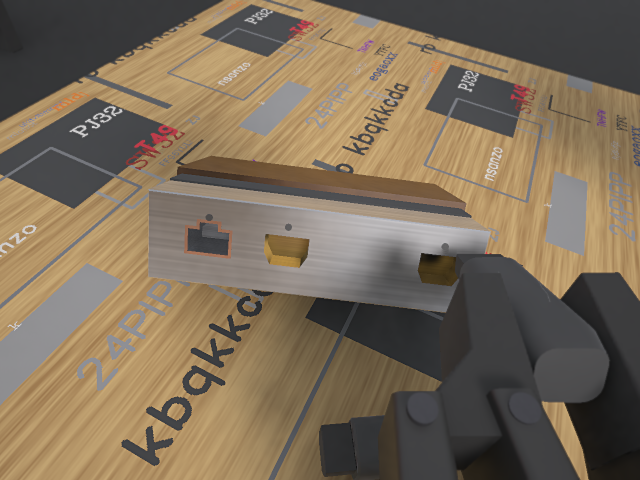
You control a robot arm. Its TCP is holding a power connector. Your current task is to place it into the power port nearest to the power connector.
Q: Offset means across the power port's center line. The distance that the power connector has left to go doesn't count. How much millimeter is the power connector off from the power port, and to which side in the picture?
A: 8.8 mm to the right
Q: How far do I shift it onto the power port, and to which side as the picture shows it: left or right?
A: 8.8 mm to the left
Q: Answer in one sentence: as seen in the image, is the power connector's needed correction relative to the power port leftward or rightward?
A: Its needed correction is leftward.
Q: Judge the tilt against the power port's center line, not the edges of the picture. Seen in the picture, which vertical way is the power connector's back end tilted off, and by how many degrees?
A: Down, 3°
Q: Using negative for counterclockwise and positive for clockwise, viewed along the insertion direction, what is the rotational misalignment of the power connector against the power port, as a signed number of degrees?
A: -8°
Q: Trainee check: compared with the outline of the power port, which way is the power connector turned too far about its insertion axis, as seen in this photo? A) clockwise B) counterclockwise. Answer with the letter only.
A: B
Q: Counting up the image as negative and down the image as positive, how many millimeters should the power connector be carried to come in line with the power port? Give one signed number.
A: +2.5 mm
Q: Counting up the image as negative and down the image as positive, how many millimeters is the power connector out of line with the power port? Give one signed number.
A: -2.5 mm
